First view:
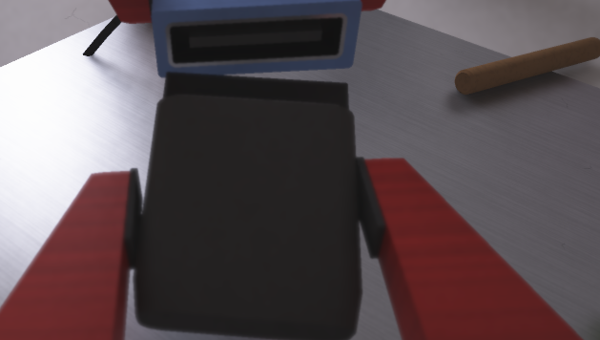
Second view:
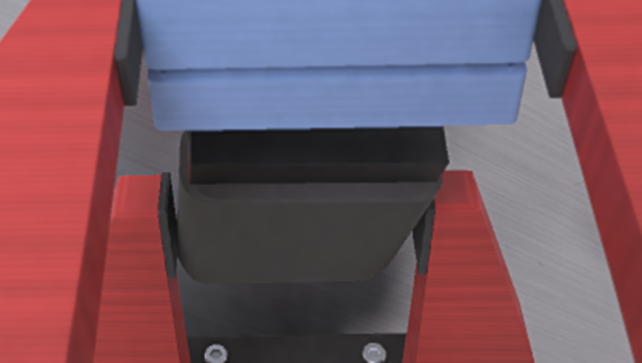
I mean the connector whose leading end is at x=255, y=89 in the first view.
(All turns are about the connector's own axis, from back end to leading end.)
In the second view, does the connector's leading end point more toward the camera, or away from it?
toward
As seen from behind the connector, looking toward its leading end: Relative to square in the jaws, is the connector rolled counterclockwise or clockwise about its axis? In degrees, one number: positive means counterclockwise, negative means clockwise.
-2
